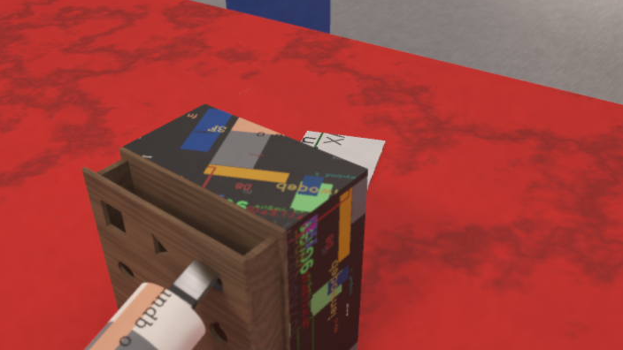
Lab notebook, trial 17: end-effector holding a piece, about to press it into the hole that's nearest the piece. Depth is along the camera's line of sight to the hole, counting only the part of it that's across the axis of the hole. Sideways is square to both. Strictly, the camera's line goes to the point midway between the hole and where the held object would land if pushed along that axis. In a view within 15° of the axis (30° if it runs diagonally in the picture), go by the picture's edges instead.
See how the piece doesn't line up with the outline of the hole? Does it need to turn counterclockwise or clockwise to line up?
counterclockwise
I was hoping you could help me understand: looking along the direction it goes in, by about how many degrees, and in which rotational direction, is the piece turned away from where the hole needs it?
21.0° clockwise
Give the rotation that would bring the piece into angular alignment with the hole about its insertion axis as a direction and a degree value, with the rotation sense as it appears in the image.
anticlockwise 21.0 deg
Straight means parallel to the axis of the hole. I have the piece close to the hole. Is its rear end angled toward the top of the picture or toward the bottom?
Bottom
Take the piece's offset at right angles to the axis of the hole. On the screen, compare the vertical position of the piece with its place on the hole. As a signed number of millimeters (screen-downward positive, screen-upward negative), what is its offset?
-3.7 mm
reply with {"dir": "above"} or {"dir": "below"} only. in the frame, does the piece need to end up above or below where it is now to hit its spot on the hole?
{"dir": "below"}
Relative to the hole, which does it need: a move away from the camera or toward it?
away
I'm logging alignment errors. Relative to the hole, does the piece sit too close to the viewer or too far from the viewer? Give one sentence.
It sits too close to the viewer.
